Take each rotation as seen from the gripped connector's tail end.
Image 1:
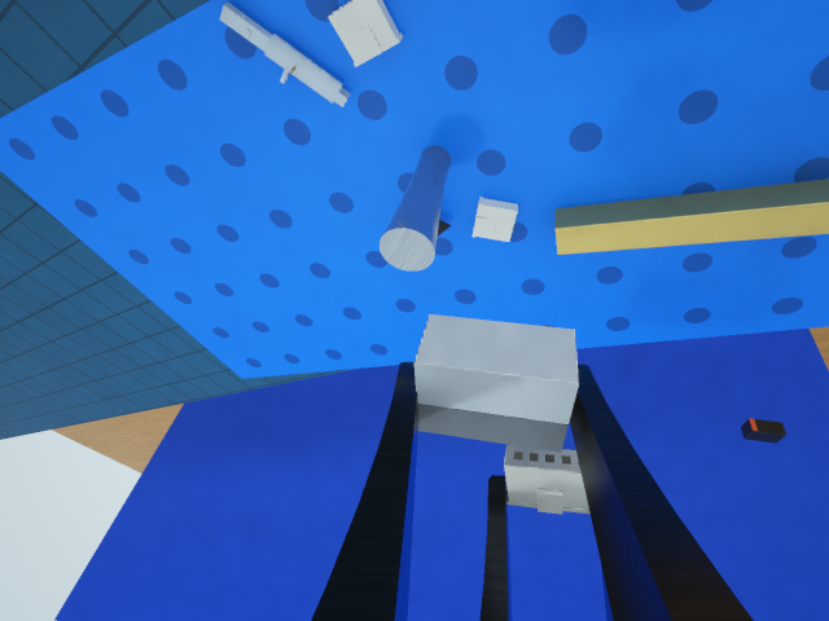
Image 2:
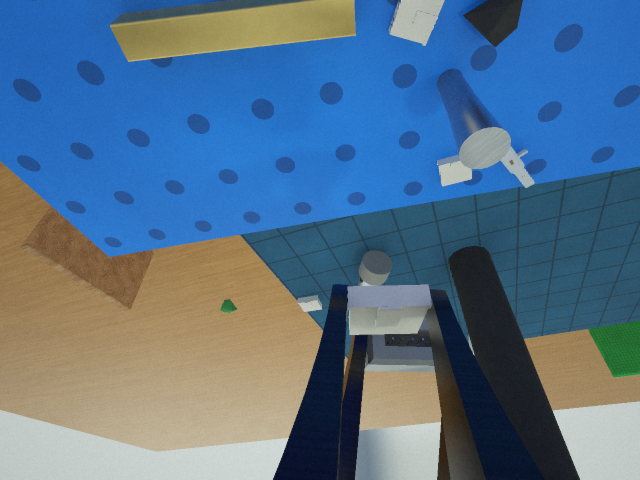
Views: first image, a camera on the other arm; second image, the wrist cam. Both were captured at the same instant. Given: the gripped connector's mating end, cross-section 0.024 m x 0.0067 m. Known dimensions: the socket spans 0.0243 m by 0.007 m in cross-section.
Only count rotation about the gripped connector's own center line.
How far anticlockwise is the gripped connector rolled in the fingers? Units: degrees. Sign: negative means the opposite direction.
+5
